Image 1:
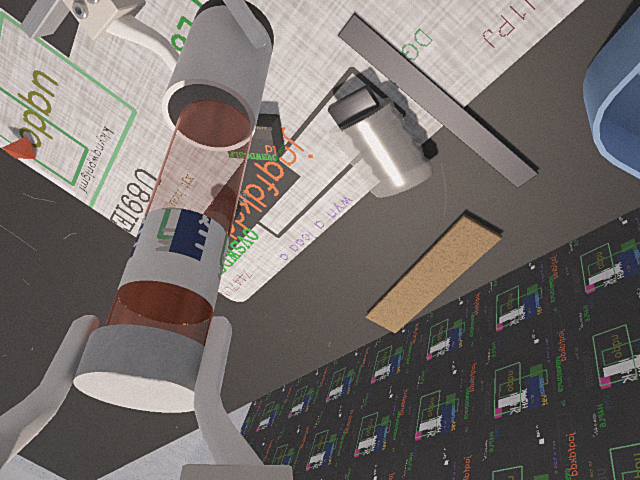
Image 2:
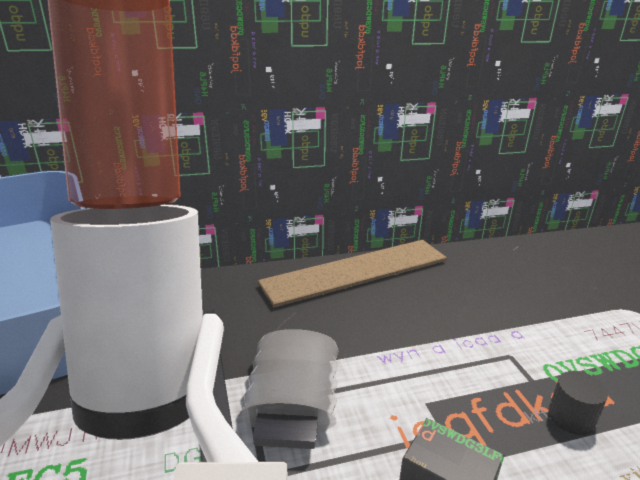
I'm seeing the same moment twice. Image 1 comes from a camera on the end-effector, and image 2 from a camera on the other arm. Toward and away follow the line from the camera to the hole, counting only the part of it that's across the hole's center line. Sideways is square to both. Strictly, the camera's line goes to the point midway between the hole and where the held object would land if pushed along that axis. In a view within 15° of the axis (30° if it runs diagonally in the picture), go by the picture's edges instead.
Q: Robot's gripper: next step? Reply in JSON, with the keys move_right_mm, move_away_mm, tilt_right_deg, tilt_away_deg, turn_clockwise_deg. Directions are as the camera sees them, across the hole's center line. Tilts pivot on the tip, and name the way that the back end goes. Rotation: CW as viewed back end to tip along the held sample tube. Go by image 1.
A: {"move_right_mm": -2.7, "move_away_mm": -0.3, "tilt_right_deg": 0, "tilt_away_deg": 0, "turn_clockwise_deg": 0}
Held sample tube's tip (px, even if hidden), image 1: [216, 126]
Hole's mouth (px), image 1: [209, 117]
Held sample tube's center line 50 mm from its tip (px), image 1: [175, 270]
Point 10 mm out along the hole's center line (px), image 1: [201, 141]
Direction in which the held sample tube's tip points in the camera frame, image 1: [0.08, -0.82, 0.57]
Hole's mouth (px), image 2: [127, 214]
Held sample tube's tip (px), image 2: [126, 201]
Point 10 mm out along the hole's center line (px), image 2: [123, 164]
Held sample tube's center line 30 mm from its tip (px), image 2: [115, 49]
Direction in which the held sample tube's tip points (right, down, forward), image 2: [-0.01, 0.98, 0.21]
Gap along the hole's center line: 2.1 mm
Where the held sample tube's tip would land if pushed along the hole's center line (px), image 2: [127, 212]
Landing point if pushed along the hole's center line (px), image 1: [218, 121]
